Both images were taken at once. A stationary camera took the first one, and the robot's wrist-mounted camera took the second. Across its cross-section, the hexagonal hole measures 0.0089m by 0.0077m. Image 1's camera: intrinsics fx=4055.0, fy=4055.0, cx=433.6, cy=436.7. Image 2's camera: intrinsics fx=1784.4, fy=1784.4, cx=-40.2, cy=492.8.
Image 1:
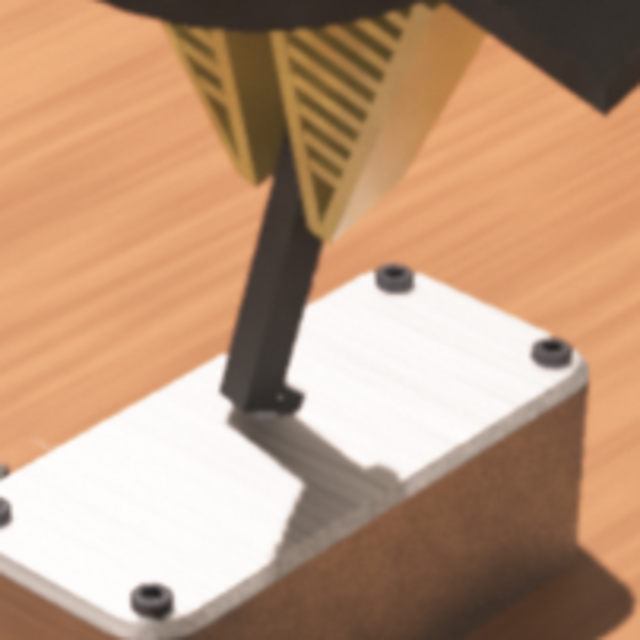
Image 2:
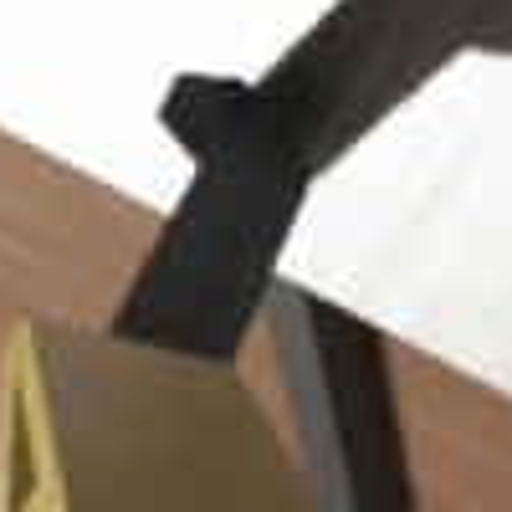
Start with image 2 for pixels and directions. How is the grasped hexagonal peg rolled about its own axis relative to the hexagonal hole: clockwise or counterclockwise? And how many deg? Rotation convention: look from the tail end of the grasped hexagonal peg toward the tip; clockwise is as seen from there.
0.2° clockwise
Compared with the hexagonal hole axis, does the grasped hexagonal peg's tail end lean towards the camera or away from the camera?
Towards
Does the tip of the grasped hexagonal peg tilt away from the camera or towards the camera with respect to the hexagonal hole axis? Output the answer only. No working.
Away
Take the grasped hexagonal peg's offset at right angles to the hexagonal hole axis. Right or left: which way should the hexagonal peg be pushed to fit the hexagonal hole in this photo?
It should be pushed to the left.
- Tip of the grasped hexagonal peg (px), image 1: (250, 393)
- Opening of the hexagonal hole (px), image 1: (271, 397)
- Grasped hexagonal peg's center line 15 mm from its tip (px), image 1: (275, 297)
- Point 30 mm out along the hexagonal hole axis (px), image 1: (276, 178)
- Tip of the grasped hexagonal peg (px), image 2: (255, 170)
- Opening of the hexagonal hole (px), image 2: (218, 122)
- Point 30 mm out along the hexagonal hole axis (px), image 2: (50, 439)
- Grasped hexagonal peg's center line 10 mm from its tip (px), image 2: (218, 246)
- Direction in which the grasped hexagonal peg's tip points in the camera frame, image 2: [0.36, -0.61, 0.70]
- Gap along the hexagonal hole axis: 0.0024 m
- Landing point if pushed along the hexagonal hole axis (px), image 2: (266, 147)
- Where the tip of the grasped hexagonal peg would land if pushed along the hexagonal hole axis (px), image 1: (250, 410)
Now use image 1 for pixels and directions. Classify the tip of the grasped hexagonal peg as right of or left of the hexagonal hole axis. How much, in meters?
0.0025 m left
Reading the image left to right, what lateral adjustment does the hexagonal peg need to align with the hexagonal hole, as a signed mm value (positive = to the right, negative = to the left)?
+2.5 mm
